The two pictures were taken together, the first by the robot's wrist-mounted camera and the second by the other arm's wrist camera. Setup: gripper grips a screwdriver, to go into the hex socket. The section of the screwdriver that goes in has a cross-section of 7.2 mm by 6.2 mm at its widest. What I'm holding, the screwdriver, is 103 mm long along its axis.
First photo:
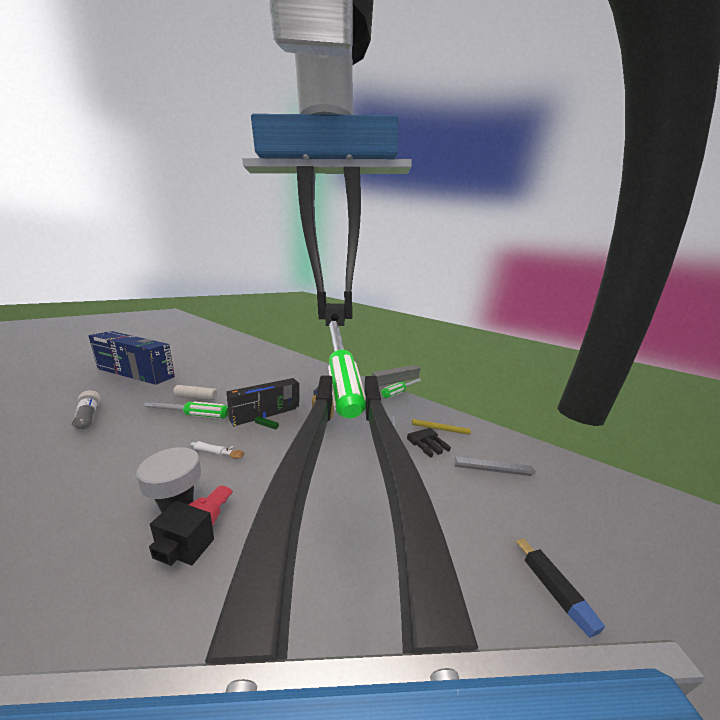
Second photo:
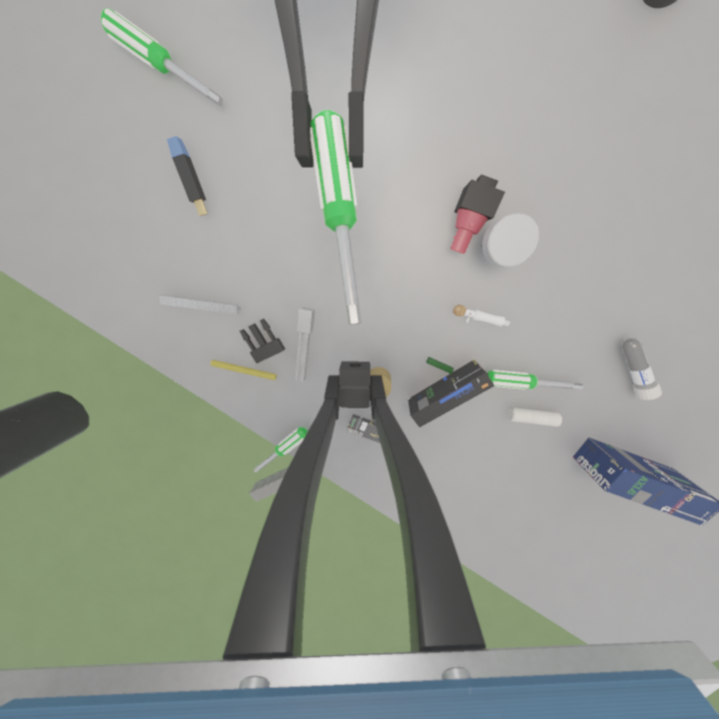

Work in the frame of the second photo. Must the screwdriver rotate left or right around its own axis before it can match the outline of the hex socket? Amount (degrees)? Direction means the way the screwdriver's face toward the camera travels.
Can't tell exactly from this view: somewhere between 10 deg left and 21 deg right. A closer look or another angle would help.
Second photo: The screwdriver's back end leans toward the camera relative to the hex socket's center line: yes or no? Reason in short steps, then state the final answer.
If it were straight, the screwdriver would be seen about 81° from end-on
It's seen about 93° from end-on
Its back end leans 93 - 81 = 12° away from the camera, so its tip points toward the camera
Answer: No
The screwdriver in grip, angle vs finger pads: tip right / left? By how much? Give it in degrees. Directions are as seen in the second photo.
Right, 8 deg
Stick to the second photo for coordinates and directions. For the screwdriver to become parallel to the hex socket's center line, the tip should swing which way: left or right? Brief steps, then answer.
Tip at (355, 324)
50 mm back along its center line: (341, 228)
If it were straight, that would be at (355, 221)
The difference has a component of 13.8 px left
At about 1.98 px/mm, that's 13.8 / 1.98 = 7.0 mm
Its back end leans asin(7.0 / 50) = 8° that way, so its tip points right
Answer: Left
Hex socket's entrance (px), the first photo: (334, 317)
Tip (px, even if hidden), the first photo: (333, 324)
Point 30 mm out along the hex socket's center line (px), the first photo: (333, 326)
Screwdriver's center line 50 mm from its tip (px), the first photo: (340, 357)
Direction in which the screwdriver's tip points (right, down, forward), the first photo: [-0.19, -0.59, 0.78]
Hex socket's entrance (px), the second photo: (355, 365)
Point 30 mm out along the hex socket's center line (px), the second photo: (355, 312)
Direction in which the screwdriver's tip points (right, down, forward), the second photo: [0.14, 0.98, 0.12]
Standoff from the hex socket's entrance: 23.5 mm
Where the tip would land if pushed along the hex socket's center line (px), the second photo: (355, 365)
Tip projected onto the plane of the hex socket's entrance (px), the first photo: (334, 317)
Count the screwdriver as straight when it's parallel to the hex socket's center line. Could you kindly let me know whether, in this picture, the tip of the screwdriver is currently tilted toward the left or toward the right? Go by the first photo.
The tip is tilted toward the left.
